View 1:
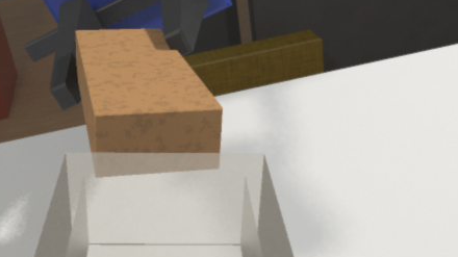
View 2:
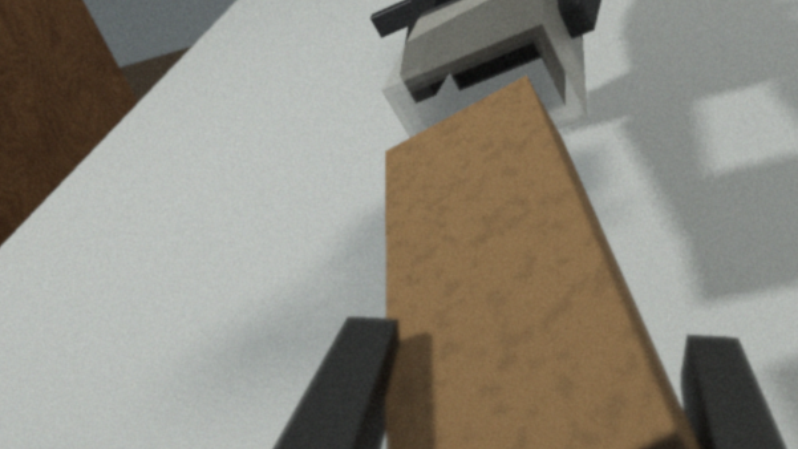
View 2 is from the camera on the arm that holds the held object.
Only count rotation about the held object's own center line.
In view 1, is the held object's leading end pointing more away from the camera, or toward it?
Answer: toward
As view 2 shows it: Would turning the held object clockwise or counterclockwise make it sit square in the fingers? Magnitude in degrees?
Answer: 29° clockwise
